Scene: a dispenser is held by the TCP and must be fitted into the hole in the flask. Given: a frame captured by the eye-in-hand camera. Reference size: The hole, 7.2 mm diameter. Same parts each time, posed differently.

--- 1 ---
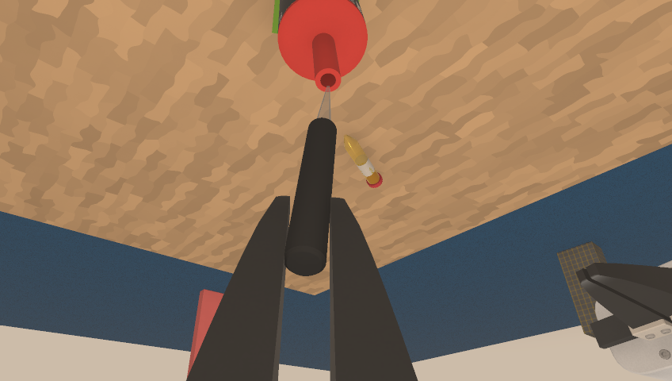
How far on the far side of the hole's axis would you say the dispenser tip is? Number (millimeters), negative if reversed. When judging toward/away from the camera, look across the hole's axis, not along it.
-2.1
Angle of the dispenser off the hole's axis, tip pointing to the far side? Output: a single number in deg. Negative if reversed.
6
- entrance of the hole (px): x=328, y=80

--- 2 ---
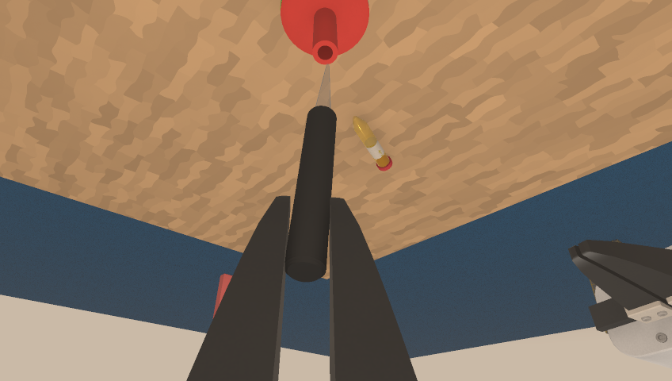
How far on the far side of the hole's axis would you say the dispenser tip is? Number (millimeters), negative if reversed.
-5.0
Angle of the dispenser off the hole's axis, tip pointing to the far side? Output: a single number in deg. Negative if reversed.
0
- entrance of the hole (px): x=325, y=52

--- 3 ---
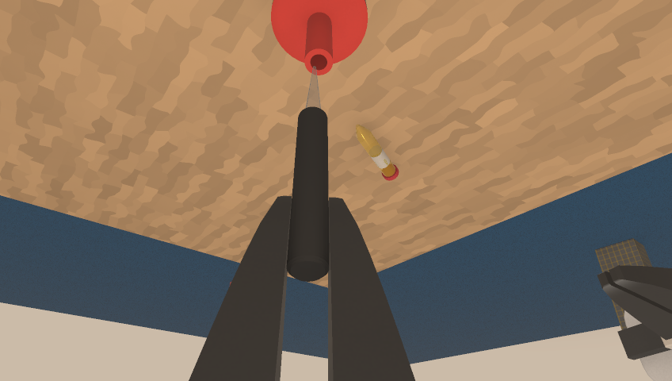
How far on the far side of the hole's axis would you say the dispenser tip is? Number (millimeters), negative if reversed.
2.2
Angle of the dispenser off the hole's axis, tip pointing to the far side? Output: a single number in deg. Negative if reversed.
0
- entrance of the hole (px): x=318, y=62

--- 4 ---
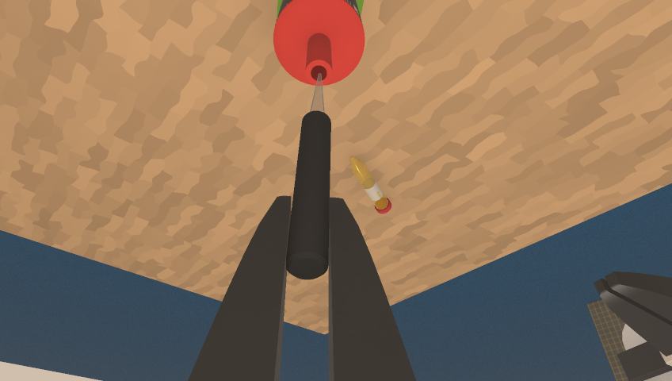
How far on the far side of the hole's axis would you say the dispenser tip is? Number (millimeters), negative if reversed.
-1.4
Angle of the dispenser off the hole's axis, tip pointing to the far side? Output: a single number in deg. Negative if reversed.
-5
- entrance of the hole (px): x=318, y=73

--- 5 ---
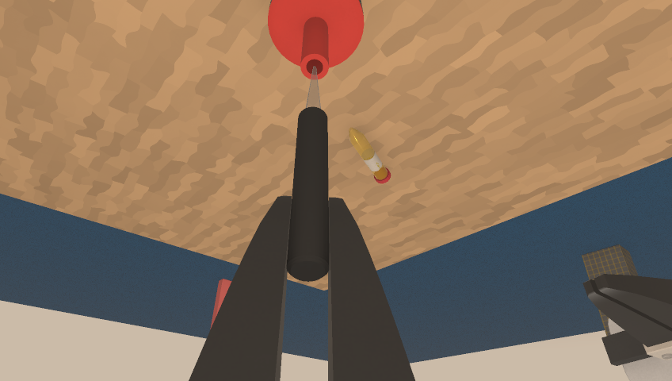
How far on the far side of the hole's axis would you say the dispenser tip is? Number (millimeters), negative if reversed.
0.0
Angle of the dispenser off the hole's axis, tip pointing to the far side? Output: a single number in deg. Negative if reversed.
0
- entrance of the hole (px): x=314, y=67

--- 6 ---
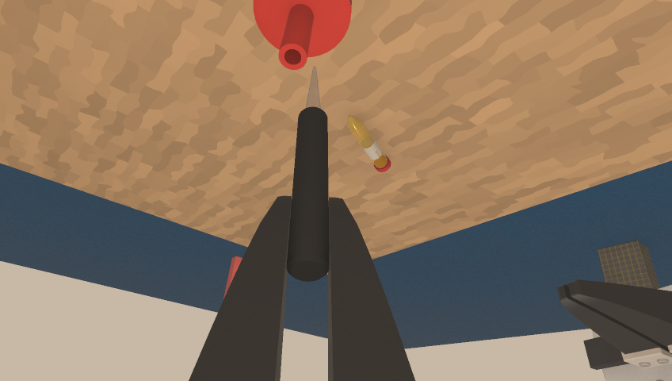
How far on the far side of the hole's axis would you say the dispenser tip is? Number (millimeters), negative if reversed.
2.5
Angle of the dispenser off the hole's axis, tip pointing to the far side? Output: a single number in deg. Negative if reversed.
3
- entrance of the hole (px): x=292, y=57

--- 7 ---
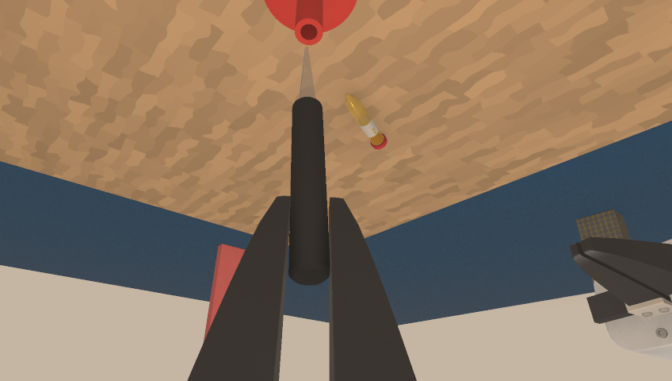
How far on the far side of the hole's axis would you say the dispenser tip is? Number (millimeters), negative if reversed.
1.6
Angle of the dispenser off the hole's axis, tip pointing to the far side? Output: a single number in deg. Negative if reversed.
-2
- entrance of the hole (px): x=308, y=32

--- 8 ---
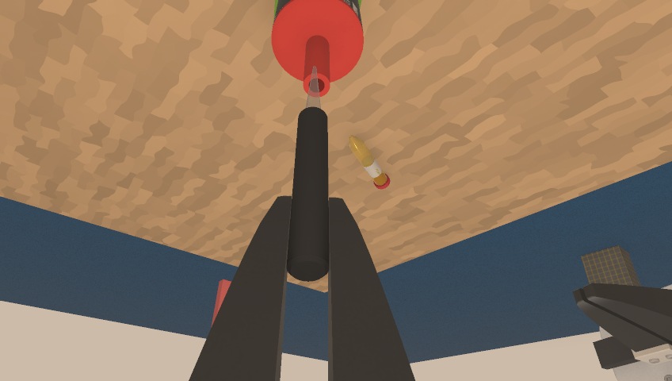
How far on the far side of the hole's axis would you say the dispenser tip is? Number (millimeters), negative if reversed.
-10.1
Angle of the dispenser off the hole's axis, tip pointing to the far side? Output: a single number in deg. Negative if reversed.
0
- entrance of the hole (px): x=316, y=85
